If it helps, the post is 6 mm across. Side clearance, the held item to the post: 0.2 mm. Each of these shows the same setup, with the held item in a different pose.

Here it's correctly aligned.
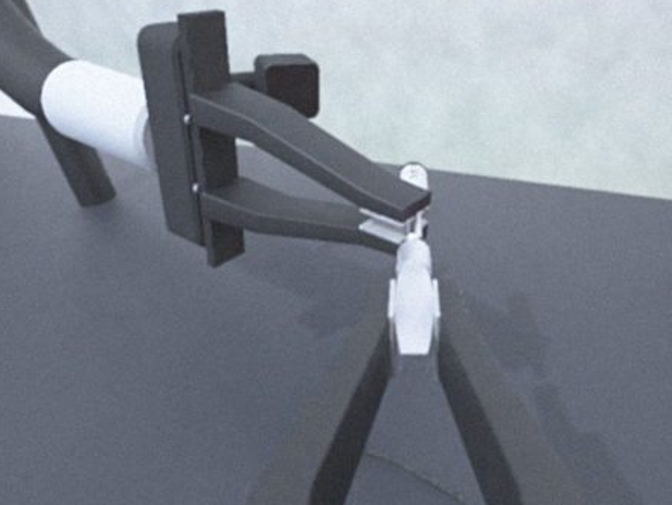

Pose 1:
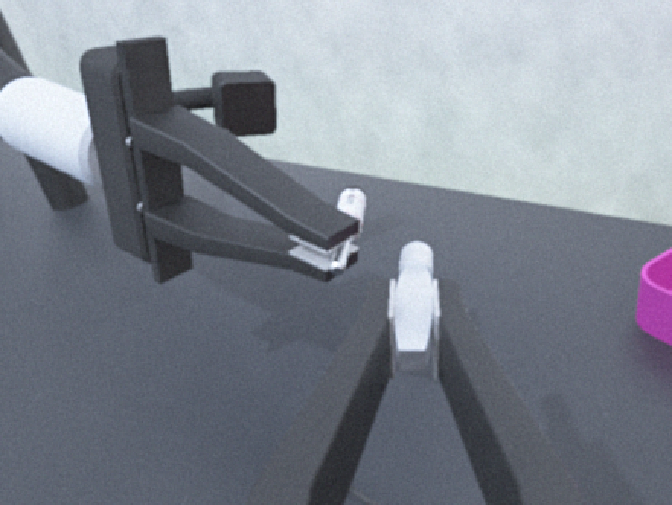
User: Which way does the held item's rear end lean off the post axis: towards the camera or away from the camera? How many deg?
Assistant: towards, 2°

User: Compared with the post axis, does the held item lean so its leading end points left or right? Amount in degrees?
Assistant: right, 2°

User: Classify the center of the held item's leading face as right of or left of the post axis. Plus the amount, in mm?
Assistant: right, 29.5 mm

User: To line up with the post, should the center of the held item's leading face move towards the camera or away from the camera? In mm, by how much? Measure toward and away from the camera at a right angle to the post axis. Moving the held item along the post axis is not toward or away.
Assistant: away, 15.6 mm
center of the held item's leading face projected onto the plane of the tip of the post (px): (416, 243)
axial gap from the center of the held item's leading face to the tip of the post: 9.9 mm

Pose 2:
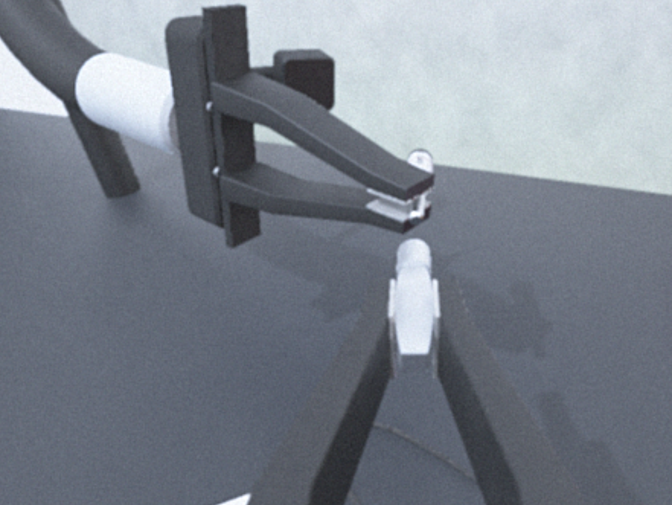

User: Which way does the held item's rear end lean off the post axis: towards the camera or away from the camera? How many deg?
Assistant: 0°

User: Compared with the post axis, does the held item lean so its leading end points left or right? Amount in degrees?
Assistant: left, 2°

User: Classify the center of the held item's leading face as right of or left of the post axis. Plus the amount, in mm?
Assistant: right, 0.1 mm

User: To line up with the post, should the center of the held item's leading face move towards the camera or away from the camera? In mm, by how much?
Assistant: towards, 1.3 mm
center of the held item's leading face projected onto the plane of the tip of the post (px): (416, 222)
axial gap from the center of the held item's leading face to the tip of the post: 27.6 mm

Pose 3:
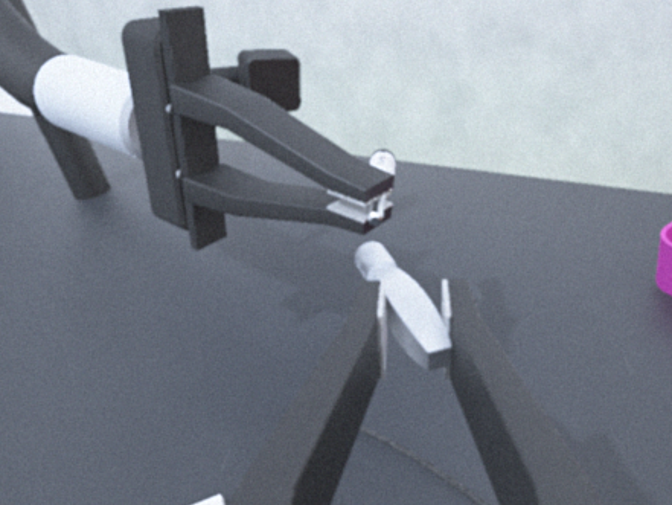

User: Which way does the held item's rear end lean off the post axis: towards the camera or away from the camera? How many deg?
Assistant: towards, 3°

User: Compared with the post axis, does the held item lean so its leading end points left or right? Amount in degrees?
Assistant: left, 21°

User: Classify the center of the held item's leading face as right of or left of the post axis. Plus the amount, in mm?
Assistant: 0.0 mm

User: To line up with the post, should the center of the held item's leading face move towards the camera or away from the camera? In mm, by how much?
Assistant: away, 0.2 mm
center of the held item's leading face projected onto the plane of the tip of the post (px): (375, 219)
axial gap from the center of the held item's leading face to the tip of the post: 31.8 mm

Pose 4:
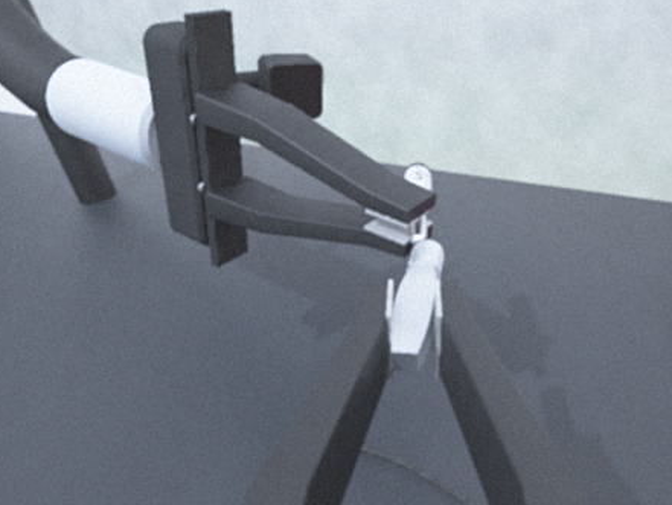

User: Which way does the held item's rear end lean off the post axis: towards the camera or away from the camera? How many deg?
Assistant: towards, 1°

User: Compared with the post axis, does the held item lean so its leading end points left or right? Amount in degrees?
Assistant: right, 7°

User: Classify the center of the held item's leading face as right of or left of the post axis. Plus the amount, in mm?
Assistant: right, 3.1 mm

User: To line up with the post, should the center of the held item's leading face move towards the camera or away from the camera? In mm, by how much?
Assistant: away, 0.4 mm
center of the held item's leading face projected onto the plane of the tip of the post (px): (427, 242)
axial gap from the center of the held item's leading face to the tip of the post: 9.9 mm
